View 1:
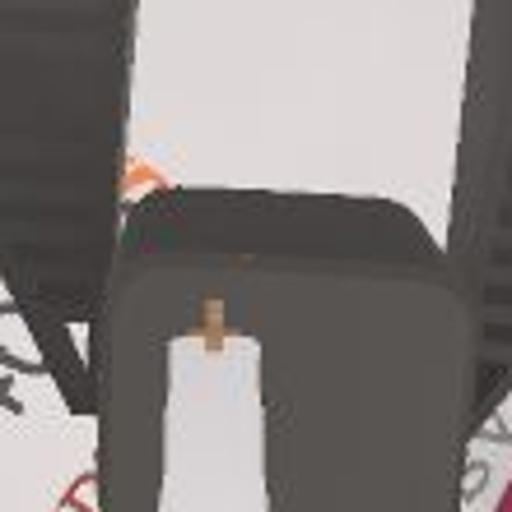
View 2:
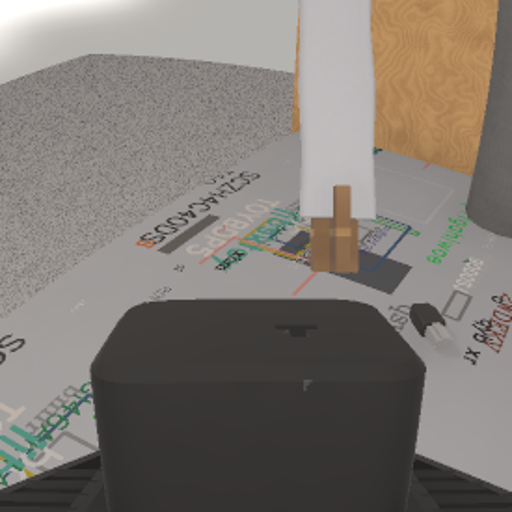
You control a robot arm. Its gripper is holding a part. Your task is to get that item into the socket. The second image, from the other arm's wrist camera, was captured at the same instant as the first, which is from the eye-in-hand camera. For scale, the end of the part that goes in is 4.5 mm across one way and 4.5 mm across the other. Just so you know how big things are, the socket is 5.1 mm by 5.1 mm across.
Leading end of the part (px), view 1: (214, 323)
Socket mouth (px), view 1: (237, 391)
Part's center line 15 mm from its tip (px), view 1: (214, 403)
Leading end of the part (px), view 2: (337, 272)
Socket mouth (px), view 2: (298, 330)
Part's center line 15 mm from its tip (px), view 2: (337, 121)
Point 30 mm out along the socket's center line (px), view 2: (303, 64)
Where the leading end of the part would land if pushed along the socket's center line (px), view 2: (333, 355)
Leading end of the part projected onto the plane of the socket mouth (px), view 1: (214, 298)
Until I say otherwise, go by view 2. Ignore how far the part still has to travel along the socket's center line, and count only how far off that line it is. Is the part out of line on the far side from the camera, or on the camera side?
On the camera side, 8 mm.
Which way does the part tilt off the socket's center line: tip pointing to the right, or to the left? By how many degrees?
1.5° right
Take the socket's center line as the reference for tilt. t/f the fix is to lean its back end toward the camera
true
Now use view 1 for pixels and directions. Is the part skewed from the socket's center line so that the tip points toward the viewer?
Yes
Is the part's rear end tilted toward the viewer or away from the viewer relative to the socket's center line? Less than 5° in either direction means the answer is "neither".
Away
